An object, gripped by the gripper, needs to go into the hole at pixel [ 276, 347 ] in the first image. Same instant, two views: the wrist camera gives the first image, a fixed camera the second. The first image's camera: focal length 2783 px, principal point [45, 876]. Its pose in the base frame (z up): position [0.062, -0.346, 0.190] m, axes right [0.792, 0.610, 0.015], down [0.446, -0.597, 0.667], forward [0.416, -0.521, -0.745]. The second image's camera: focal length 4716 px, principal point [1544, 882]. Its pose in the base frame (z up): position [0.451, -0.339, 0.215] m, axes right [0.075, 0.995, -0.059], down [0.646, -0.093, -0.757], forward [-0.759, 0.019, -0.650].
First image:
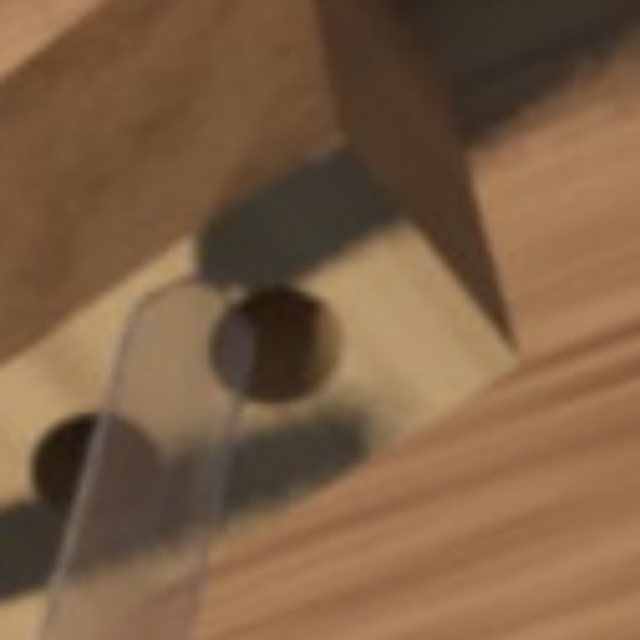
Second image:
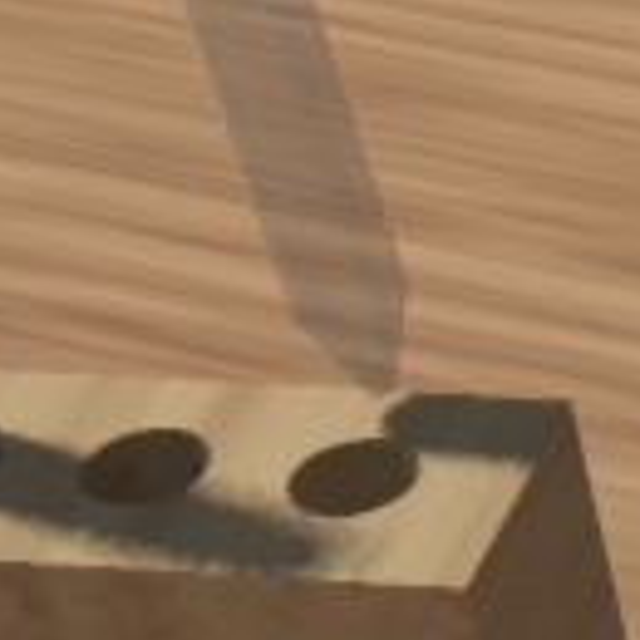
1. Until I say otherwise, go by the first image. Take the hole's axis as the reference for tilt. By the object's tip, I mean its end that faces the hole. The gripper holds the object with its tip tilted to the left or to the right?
The tip is tilted to the right.
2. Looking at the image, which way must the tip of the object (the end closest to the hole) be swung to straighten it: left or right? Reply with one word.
left
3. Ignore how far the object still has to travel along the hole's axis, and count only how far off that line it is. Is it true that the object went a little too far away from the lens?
No
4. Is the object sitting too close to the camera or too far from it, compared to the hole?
Too close
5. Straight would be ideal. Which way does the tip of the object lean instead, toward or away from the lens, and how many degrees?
Away from the lens, 2.0°
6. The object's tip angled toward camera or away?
away
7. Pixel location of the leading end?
[201, 284]
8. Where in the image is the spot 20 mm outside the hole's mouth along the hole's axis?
[298, 494]
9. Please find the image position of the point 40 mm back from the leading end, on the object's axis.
[126, 594]
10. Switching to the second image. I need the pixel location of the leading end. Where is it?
[380, 391]
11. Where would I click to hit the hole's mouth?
[353, 477]
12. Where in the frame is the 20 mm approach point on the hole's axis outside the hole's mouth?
[294, 261]
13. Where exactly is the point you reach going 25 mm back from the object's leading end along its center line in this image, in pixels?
[282, 101]
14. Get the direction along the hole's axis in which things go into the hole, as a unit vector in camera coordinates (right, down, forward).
[0.06, 0.76, 0.65]
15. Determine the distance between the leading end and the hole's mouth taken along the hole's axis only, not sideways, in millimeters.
1.9 mm
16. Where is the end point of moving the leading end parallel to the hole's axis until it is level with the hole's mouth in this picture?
[386, 411]
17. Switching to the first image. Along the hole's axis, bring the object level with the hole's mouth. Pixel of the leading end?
[200, 271]
